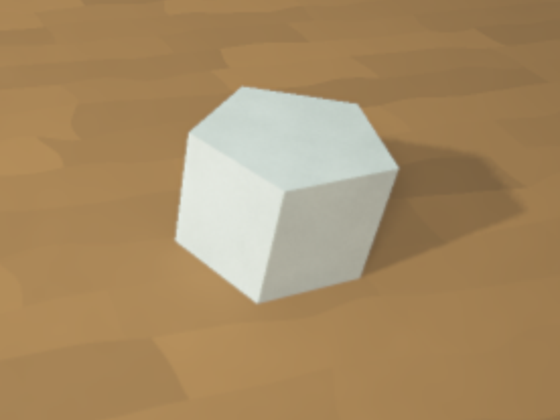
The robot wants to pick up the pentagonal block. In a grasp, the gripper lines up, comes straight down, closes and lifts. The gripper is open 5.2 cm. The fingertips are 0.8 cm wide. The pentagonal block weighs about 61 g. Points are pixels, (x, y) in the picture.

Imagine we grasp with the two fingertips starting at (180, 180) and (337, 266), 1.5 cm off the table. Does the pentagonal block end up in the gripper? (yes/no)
yes
